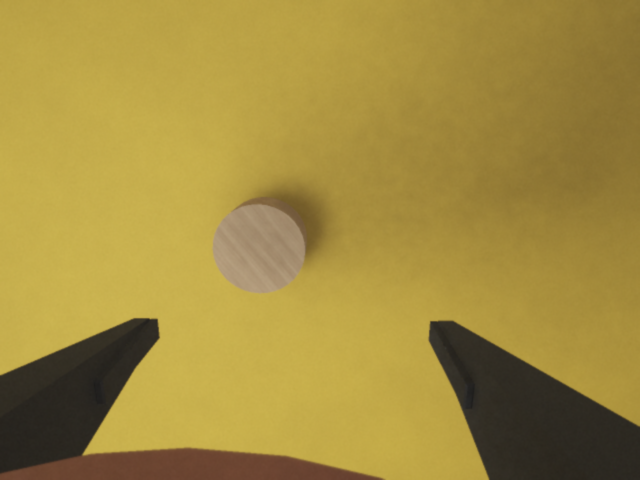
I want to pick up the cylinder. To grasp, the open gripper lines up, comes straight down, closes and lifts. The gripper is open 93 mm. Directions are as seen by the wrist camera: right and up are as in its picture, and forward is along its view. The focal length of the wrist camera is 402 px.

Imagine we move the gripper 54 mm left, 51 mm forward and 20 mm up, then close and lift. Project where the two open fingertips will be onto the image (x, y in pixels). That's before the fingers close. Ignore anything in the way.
(87, 261) and (284, 263)

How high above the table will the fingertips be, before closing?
11 mm

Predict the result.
A finger hits the cylinder on the way in.

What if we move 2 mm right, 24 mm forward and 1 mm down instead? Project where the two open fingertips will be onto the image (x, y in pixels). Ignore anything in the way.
(187, 317) and (417, 319)

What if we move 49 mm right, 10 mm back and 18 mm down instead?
(301, 390) and (592, 393)

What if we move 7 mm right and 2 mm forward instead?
(183, 326) and (447, 328)

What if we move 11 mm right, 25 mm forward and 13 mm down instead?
(210, 346) and (439, 348)

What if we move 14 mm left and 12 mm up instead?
(117, 293) and (386, 295)

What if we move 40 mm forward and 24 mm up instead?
(196, 254) and (405, 255)

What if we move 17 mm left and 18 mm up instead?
(109, 276) and (379, 278)

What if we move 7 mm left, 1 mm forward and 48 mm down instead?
(140, 464) and (407, 467)
